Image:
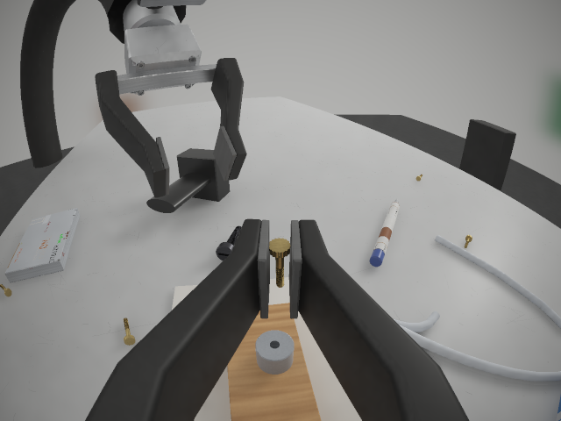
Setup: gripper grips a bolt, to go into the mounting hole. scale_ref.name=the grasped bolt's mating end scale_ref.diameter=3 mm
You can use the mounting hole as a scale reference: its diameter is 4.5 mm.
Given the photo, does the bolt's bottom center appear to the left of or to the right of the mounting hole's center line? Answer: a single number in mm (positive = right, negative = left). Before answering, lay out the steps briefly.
Bottom at (280, 284), mounting hole at (274, 344)
Gap along the axis ≈ 38.1 mm
Pushed straight in, it lands at (279, 344)
Its miss has a component of 4.8 px right
Scale that way ≈ 2.2 px/mm
Offset = 4.8 / 2.2 = 2.2 mm
=> 2.2

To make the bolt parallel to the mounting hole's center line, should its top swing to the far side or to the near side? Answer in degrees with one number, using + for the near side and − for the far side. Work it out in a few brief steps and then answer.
If it were straight, the bolt would be seen about 46° from end-on
It's seen about 41° from end-on
Its top leans 46 - 41 = 5° to the near side, so its bottom points to the far side
=> -5
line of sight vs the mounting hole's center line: 35°
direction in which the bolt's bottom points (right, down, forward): [0.01, 0.81, 0.59]
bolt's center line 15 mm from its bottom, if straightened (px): (280, 252)
